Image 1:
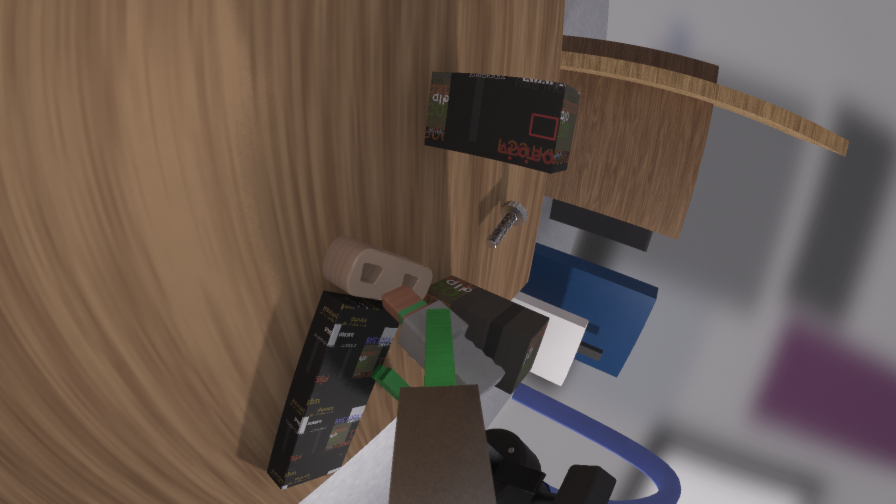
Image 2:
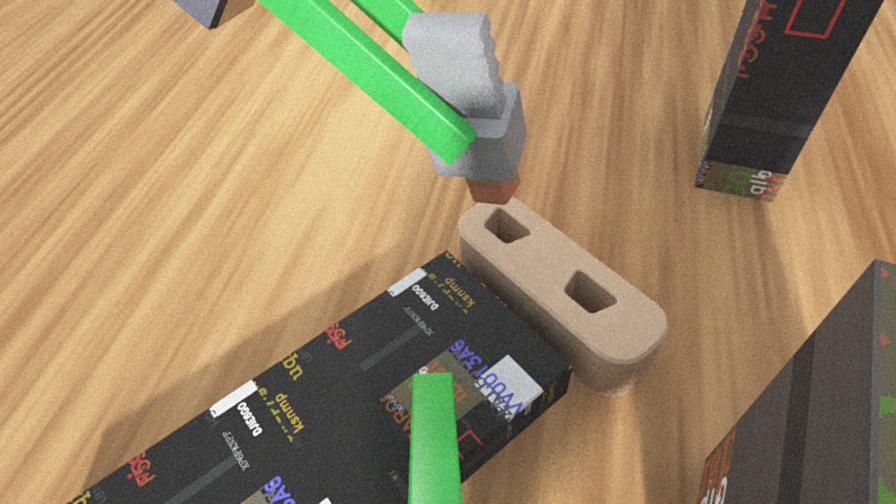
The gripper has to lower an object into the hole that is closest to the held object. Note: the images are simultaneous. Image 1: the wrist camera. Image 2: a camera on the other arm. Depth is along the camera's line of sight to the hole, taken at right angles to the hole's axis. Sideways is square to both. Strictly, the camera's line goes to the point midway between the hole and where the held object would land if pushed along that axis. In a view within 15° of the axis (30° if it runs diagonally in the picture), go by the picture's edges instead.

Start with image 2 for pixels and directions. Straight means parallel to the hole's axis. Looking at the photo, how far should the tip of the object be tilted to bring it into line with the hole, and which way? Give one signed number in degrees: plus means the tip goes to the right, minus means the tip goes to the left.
-9°
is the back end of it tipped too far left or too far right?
left
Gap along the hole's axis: 16.9 mm
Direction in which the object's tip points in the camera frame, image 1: [-0.70, -0.54, 0.47]
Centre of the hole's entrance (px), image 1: (371, 274)
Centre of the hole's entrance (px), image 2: (505, 226)
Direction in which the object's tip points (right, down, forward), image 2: [0.24, 0.48, 0.85]
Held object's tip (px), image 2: (493, 191)
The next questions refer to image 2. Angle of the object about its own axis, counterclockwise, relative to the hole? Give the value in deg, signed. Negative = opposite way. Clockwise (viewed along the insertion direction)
33
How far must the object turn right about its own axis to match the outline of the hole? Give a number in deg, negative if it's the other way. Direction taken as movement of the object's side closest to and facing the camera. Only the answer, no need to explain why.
-33
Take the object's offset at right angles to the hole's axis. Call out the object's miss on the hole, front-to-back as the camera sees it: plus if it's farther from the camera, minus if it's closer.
-1.9 mm
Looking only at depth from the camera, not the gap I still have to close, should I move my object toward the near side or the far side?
Toward the far side.
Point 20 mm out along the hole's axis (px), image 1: (402, 291)
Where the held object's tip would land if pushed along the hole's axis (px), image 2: (493, 231)
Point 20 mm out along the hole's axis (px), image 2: (506, 178)
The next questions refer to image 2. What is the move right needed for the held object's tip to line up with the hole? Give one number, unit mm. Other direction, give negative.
3.6
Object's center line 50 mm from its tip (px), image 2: (452, 53)
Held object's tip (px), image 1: (392, 296)
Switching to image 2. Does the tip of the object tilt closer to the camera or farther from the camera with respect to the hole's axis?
Farther
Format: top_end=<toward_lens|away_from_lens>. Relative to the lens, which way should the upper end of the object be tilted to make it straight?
top_end=away_from_lens
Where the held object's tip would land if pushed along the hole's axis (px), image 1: (366, 281)
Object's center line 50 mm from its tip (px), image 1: (476, 374)
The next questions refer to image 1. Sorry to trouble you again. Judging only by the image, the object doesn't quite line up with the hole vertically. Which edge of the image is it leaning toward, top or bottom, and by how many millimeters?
Bottom, 4.1 mm
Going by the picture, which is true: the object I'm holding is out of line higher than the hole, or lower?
lower
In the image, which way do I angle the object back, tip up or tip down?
Tip down
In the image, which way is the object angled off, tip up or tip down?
Tip up
